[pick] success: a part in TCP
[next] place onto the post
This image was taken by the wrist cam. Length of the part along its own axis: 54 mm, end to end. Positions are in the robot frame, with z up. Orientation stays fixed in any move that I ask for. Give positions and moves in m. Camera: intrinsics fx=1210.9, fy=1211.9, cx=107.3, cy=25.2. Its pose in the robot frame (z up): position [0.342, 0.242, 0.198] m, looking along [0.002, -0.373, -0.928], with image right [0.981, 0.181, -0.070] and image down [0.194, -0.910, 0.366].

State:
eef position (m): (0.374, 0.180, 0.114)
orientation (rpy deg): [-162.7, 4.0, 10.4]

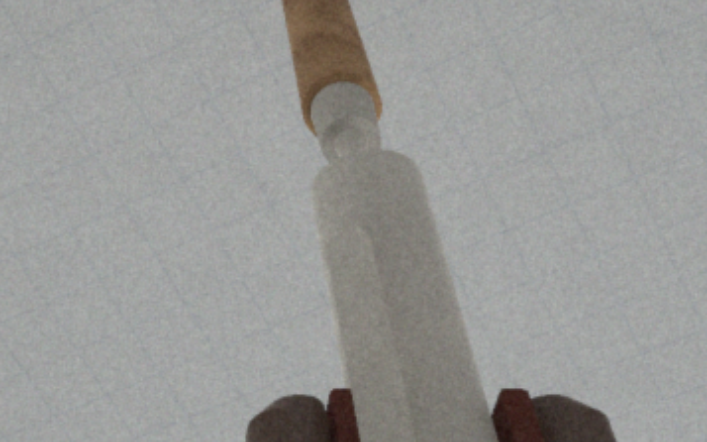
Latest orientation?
[-162.7, 4.0, 10.4]
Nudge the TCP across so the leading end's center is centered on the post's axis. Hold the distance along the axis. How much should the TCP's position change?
(0.000, -0.002, 0.000)
